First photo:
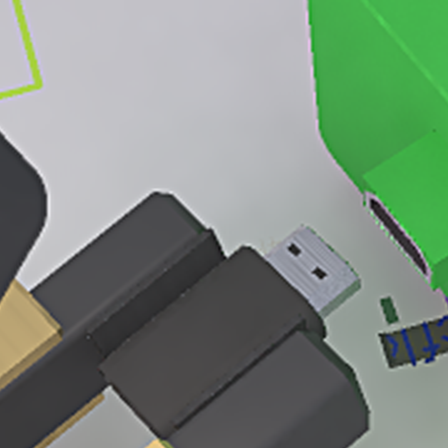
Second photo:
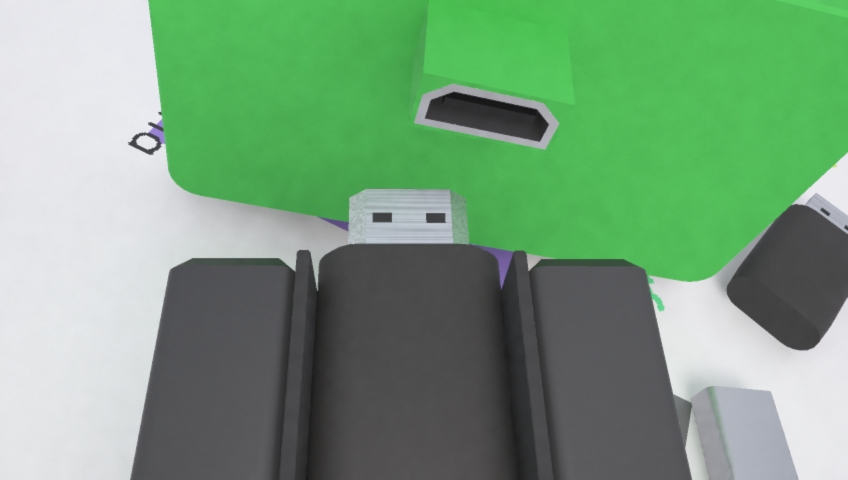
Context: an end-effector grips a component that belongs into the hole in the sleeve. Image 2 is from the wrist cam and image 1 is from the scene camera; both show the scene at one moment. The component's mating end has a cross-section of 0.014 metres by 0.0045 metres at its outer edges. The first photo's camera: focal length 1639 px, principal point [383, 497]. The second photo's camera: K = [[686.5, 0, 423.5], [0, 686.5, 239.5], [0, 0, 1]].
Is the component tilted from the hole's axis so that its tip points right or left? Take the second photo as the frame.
Left

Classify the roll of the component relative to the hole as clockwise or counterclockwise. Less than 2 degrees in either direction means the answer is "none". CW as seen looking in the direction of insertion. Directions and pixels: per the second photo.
Counterclockwise

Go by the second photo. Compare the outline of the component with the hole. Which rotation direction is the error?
Counterclockwise

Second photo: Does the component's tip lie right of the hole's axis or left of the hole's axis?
Left

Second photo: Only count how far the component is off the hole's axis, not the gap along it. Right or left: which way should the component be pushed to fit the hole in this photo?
It should be pushed to the right.

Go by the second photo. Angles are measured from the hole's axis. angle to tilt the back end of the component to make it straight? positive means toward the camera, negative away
+4°

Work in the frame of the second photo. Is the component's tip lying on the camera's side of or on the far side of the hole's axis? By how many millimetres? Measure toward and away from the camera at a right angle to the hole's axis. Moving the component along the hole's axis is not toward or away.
7.1 mm to the far side

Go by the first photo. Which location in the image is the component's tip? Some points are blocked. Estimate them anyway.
[331, 252]

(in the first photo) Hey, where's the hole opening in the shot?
[397, 233]

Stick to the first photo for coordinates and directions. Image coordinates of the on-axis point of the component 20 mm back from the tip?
[232, 334]

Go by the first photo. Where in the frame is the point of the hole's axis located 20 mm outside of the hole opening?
[287, 305]

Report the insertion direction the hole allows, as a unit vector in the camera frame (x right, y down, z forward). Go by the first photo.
[0.81, -0.56, 0.18]

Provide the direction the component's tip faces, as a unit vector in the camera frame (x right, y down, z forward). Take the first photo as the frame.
[0.75, -0.65, 0.15]

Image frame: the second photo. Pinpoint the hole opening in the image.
[489, 115]

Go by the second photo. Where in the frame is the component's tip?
[407, 198]

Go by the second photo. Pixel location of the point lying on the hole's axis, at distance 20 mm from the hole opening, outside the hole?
[489, 254]

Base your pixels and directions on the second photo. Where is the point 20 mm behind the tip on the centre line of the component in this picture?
[410, 353]

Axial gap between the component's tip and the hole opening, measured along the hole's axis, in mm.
7.4 mm

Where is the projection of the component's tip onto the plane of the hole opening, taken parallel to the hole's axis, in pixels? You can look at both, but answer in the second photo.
[411, 153]

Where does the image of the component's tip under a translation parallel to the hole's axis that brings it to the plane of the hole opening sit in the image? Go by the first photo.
[369, 227]
